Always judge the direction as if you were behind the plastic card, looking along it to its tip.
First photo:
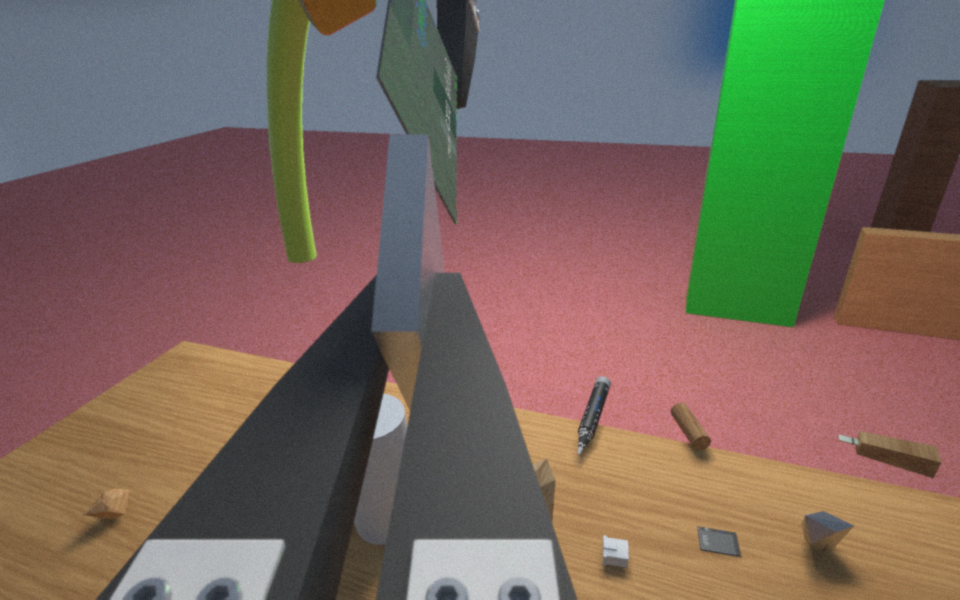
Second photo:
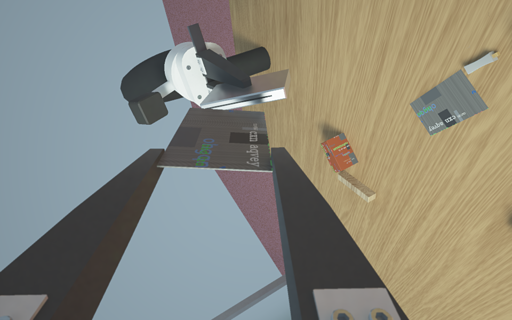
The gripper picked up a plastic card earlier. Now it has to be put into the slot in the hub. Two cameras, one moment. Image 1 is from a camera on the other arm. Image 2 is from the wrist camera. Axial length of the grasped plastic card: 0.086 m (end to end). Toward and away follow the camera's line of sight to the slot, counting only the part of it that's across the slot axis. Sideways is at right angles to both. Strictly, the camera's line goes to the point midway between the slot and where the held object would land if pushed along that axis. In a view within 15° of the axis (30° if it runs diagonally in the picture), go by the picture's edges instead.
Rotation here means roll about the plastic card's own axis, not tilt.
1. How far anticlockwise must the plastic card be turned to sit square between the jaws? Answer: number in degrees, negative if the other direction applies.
4
